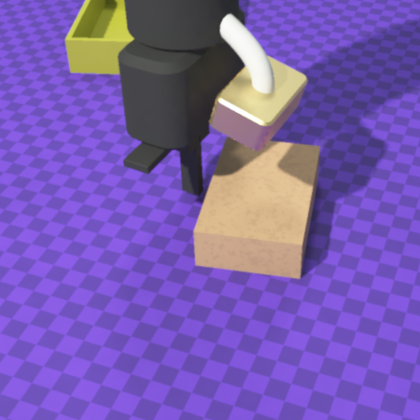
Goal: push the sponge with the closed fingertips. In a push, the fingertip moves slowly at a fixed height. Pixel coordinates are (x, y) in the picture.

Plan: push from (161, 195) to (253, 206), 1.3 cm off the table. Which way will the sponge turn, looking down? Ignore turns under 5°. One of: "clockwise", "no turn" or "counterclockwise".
no turn
